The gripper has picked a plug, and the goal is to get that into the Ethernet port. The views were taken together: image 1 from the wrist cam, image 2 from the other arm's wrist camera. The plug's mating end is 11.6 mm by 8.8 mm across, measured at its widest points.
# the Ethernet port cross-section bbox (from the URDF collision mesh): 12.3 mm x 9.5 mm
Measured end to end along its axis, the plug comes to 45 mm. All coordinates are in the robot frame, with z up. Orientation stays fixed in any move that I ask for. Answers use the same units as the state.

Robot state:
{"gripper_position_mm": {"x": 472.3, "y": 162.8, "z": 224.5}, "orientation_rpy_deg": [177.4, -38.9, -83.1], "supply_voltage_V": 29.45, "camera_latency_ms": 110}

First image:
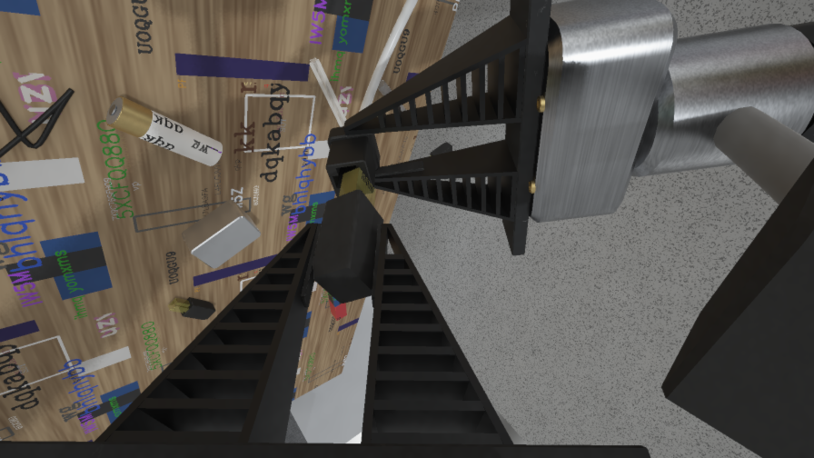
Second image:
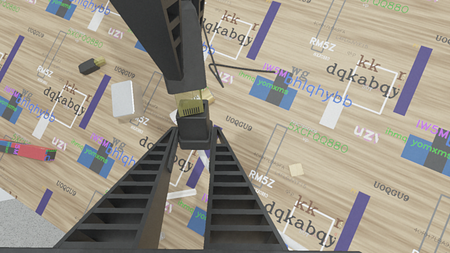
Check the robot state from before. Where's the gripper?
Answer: {"x": 472.3, "y": 162.8, "z": 224.5}
